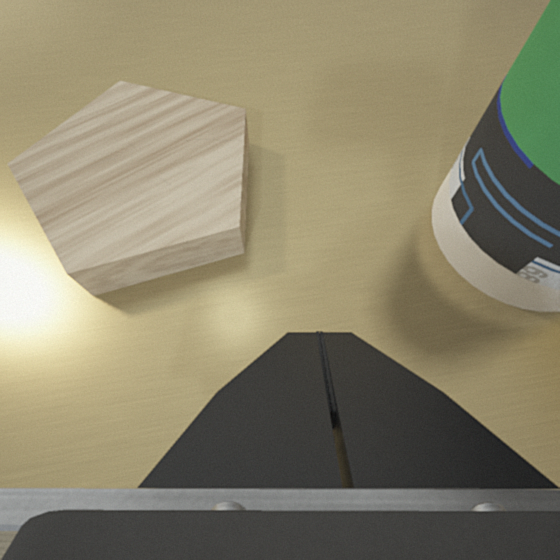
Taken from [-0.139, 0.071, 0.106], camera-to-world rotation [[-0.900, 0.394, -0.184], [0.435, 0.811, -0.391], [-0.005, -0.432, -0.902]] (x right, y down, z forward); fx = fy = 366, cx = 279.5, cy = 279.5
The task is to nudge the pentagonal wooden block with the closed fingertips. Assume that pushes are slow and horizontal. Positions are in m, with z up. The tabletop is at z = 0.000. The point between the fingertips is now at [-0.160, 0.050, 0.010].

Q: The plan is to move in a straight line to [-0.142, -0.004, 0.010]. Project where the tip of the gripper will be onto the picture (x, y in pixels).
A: [187, 216]

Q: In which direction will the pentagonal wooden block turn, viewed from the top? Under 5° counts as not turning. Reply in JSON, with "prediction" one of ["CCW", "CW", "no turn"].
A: {"prediction": "no turn"}
